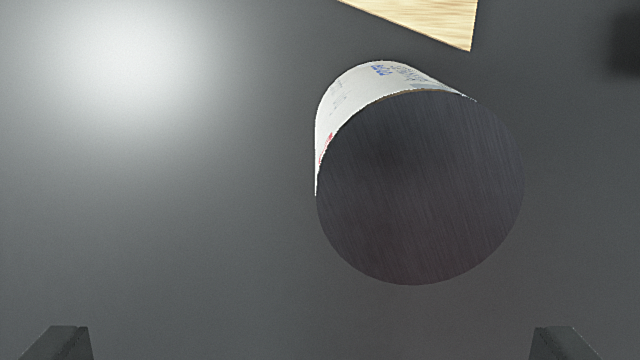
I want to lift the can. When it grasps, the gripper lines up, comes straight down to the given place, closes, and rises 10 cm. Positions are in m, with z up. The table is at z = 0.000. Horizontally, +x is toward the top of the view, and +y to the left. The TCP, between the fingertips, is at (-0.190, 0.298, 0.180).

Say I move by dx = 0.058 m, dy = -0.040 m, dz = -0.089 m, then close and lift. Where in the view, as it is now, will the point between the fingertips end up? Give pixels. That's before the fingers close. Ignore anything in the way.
(426, 44)

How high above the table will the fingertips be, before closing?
0.091 m

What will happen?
The fingers miss it, and close on air.

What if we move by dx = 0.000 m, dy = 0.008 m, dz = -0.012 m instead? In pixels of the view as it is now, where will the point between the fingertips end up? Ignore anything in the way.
(279, 317)
